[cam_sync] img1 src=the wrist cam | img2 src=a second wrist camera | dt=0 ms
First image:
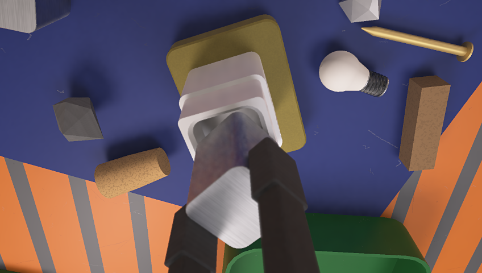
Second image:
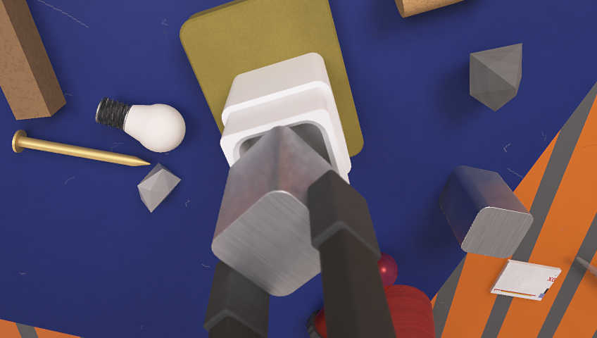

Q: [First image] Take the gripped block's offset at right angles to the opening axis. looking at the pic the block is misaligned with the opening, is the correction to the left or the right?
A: to the left

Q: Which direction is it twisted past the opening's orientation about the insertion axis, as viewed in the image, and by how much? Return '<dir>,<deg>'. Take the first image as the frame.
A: counterclockwise,28

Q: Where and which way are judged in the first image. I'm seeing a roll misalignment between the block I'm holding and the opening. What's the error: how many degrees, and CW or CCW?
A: 28° CCW
